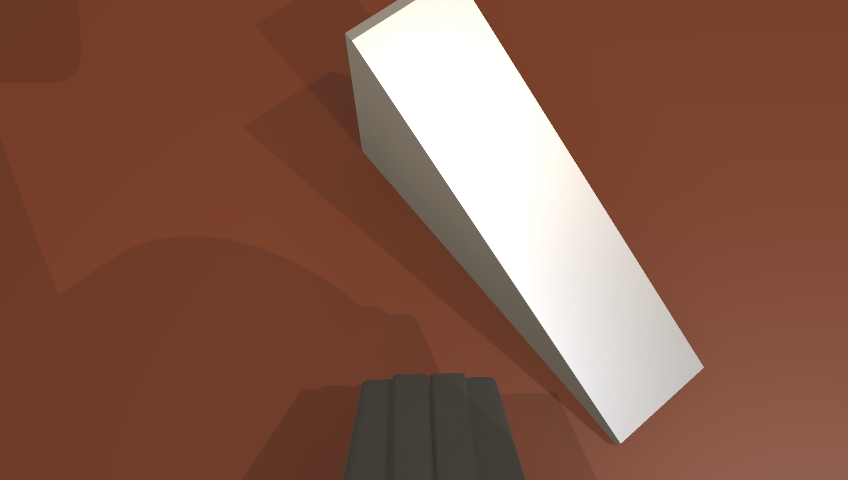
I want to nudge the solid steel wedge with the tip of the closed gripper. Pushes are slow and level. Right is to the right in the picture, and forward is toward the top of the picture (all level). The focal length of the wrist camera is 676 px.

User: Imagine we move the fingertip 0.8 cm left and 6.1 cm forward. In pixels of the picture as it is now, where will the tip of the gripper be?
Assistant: [389, 124]

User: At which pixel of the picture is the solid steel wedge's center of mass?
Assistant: [491, 186]

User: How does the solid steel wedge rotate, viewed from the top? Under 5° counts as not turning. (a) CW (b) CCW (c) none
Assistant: a
